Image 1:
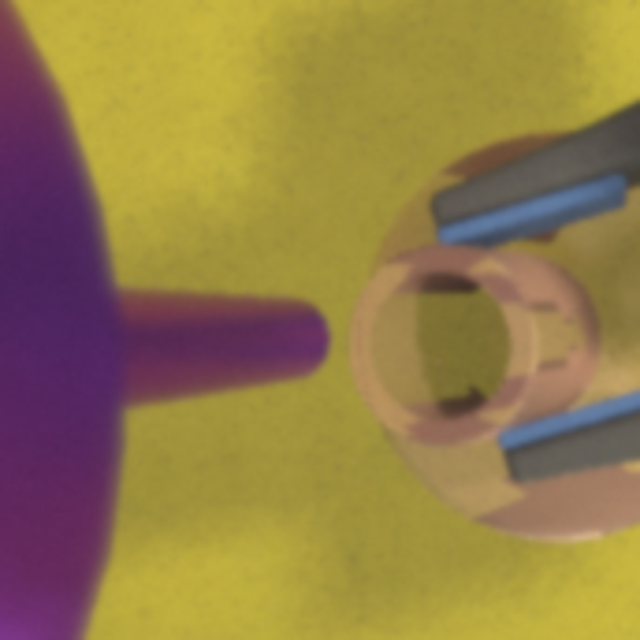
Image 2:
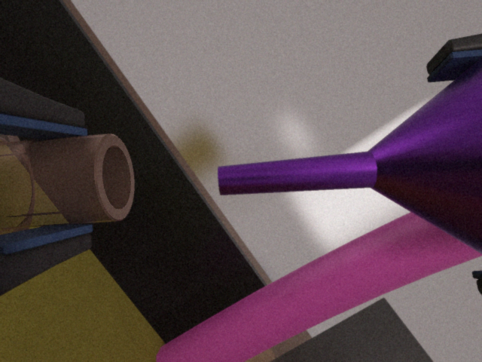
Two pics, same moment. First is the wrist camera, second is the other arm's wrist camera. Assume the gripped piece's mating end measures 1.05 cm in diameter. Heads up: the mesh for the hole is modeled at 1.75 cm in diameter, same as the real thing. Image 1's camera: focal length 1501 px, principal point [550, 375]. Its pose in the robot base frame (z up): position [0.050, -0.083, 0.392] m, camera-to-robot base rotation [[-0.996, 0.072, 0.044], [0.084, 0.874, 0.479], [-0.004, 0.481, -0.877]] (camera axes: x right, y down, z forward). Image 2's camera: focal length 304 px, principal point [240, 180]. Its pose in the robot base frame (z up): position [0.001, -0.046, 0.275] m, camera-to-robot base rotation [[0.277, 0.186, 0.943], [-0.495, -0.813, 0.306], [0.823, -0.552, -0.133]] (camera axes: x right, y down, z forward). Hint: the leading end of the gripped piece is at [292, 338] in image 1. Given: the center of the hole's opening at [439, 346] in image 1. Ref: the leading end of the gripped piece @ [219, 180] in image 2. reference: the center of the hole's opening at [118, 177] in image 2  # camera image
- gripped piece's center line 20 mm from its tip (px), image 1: [191, 344]
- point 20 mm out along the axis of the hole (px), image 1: [373, 351]
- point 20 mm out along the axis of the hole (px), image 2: [190, 171]
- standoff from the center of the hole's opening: 27.2 mm
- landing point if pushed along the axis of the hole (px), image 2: [126, 187]
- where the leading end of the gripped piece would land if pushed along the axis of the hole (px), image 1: [392, 333]

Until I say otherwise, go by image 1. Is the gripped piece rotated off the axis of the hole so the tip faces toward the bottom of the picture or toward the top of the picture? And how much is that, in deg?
0 degrees

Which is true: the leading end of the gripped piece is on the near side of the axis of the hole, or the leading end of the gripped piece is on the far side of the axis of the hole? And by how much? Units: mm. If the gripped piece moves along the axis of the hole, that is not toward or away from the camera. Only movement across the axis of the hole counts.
far side, 5.7 mm

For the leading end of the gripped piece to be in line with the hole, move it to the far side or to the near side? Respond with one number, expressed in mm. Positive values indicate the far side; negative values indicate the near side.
-5.7

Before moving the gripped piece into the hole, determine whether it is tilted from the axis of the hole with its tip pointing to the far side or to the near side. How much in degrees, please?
0 degrees

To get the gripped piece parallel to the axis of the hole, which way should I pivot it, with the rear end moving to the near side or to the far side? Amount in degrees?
0 degrees
